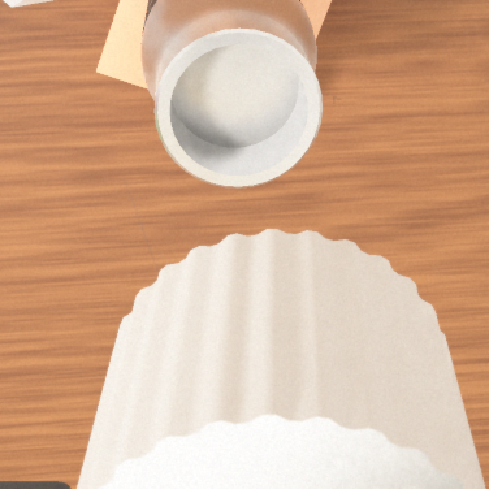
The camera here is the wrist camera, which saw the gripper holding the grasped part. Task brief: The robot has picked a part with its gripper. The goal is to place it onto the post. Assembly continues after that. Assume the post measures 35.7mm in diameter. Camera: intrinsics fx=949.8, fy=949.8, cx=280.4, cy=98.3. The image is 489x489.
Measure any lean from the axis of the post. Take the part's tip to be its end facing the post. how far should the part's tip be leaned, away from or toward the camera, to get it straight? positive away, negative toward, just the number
+4°
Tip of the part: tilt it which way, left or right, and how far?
6° to the left
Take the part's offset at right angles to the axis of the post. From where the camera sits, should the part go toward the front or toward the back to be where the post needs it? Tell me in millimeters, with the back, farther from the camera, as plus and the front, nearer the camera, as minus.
-4.8 mm
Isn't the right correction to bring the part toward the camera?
Yes
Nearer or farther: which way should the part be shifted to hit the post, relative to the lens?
Nearer
